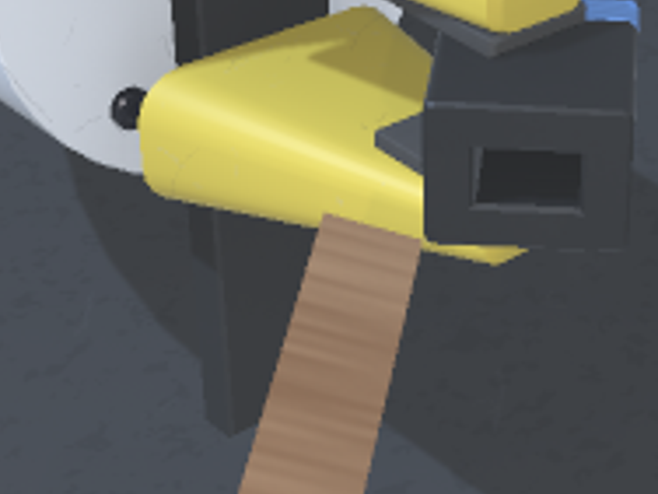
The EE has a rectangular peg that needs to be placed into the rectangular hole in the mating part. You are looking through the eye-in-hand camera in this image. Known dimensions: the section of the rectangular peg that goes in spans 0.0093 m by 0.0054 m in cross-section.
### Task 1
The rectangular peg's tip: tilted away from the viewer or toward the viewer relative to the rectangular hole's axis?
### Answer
toward

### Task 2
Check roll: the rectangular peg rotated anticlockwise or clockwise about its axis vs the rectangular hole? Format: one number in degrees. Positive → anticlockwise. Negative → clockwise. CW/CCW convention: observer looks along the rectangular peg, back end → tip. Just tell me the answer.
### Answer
-16

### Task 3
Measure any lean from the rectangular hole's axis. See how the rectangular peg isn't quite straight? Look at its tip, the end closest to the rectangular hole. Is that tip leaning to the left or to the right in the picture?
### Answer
Right

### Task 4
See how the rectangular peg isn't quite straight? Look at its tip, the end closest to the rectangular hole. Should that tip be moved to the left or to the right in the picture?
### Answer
Left

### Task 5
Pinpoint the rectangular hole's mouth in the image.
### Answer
(527, 180)

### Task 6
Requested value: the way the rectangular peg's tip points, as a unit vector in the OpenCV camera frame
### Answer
[-0.04, -0.59, 0.81]

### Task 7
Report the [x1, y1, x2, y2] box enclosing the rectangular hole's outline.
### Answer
[474, 150, 581, 210]

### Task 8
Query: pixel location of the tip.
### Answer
(366, 248)

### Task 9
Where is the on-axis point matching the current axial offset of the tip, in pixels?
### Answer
(521, 228)

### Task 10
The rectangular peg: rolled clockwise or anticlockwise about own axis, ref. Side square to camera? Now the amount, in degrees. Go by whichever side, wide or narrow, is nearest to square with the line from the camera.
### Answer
2° clockwise

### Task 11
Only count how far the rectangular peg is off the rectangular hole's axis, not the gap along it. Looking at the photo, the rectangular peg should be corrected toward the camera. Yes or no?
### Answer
Yes

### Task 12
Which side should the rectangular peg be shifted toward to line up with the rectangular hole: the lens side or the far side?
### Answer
the lens side

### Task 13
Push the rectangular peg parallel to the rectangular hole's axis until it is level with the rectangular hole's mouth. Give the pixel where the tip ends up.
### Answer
(377, 199)
